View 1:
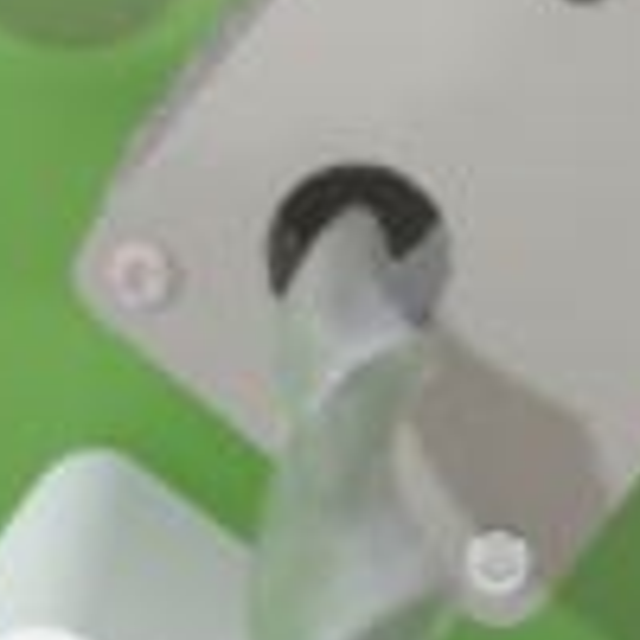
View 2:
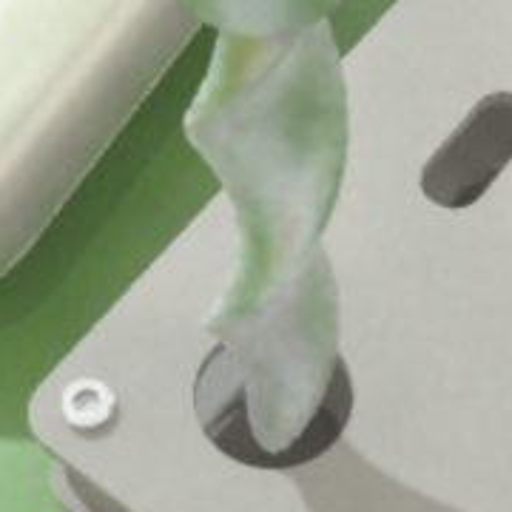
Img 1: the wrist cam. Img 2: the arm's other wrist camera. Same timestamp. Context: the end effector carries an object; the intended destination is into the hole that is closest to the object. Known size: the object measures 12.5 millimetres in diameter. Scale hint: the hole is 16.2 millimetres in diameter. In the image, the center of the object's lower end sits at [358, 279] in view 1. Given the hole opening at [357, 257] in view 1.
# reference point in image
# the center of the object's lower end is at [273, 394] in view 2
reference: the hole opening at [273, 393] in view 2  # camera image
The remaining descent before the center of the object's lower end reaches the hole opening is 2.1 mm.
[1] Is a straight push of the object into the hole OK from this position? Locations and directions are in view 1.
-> Yes. It's lined up and straight, so slide it straight in.
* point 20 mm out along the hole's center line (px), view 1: [356, 357]
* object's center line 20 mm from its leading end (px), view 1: [357, 384]
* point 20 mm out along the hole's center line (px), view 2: [270, 298]
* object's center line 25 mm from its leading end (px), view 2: [270, 270]
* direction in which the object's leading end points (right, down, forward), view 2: [0.00, 0.57, 0.82]
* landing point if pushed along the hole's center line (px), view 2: [274, 403]
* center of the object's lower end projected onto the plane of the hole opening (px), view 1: [358, 269]
